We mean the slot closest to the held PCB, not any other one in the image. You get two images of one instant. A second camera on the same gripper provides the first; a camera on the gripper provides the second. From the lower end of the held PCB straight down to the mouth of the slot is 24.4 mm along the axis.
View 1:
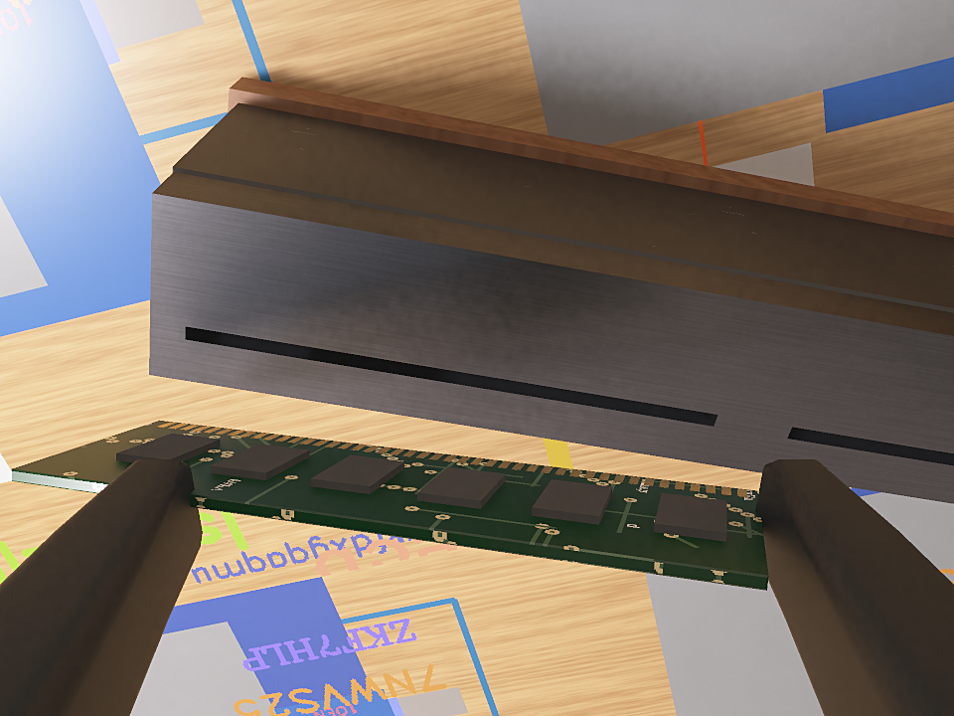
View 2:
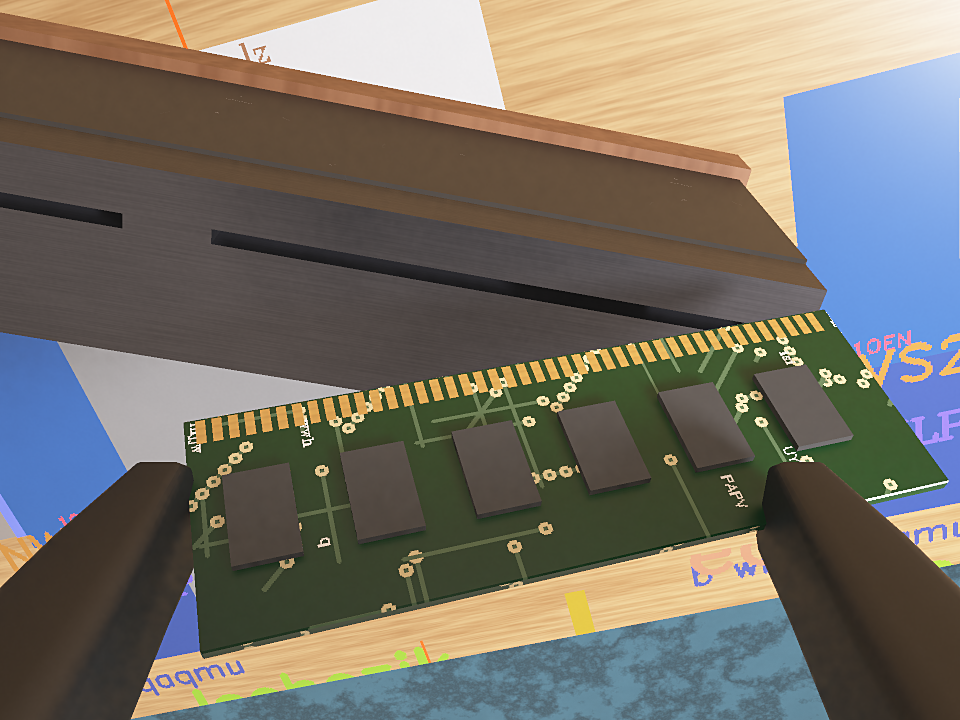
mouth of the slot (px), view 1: (457, 377)
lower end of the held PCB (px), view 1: (432, 457)
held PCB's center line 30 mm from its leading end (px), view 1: (349, 520)
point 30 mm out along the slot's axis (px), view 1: (453, 484)
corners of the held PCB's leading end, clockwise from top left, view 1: (172, 421), (739, 488), (738, 499), (172, 431)
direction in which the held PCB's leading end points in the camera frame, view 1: [0.26, -0.13, 0.96]
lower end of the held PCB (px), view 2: (528, 364)
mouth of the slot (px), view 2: (500, 287)
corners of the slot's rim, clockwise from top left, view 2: (221, 230), (767, 326), (762, 340), (220, 245)
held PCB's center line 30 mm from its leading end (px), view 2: (605, 554)
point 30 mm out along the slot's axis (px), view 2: (505, 380)
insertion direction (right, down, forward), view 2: [0.00, -0.48, 0.88]
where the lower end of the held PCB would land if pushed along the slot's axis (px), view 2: (520, 291)
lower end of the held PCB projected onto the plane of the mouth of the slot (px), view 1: (438, 374)

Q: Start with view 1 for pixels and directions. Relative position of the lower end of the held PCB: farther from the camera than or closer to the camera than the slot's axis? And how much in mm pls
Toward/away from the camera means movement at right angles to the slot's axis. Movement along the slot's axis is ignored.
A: 0 mm

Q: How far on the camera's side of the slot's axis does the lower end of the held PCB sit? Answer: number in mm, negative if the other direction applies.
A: 0

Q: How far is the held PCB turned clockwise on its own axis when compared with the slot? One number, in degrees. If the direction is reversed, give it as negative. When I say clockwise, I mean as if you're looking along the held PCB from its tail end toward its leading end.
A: -11

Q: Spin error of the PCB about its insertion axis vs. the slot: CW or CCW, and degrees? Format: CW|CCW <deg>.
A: CCW 11

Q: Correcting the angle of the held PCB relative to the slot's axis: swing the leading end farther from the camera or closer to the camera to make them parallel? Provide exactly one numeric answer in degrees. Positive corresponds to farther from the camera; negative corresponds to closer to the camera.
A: -20

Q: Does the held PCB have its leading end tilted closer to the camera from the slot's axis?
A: no

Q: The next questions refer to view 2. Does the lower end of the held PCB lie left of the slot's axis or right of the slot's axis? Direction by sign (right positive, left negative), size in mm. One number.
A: 3

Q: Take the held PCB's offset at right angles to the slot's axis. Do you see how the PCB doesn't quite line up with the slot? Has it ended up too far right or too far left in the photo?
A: It's ended up too far right.
